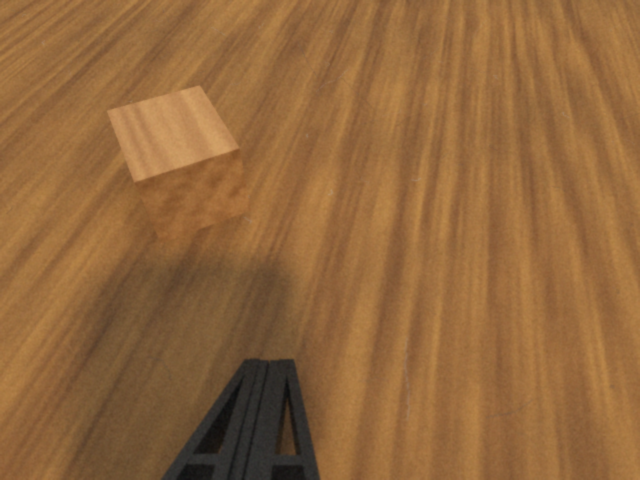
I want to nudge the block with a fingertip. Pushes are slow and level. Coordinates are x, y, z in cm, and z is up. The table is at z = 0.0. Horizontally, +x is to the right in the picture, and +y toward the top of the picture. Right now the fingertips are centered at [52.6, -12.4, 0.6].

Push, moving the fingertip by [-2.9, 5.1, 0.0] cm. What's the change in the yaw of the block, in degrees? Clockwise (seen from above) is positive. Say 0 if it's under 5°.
30
